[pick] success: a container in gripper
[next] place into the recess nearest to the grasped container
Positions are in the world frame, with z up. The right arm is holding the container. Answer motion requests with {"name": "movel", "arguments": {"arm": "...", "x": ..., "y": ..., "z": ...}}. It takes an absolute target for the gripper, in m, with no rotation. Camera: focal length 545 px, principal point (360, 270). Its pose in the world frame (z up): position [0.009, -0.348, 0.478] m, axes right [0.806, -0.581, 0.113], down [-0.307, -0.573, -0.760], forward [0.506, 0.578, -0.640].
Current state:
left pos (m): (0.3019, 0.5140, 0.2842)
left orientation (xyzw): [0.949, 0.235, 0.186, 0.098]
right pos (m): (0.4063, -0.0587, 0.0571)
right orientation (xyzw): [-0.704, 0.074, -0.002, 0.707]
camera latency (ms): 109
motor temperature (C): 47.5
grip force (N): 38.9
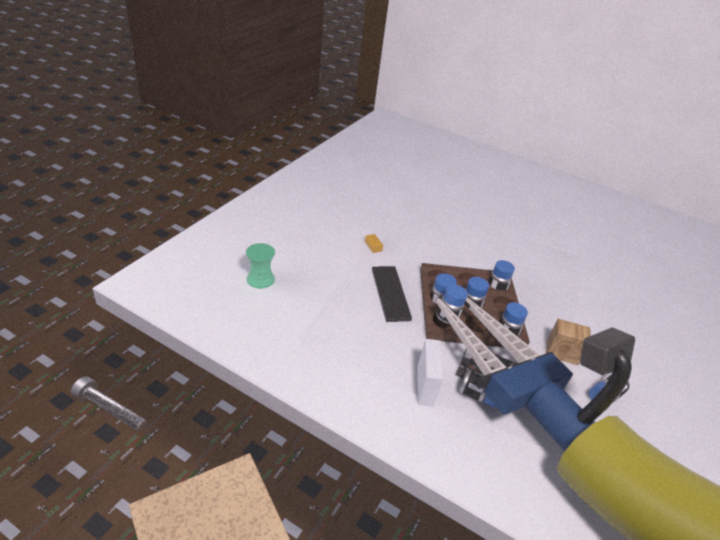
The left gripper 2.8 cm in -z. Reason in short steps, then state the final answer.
Now at (0.3019, 0.5140, 0.2842)
Move by (0.0000, 0.0000, -0.0280)
x: 0.3019 + 0.0000 = 0.3019
y: 0.5140 + 0.0000 = 0.5140
z: 0.2842 - 0.0280 = 0.2562
=> {"name": "movel", "arguments": {"arm": "left", "x": 0.3019, "y": 0.5140, "z": 0.2562}}
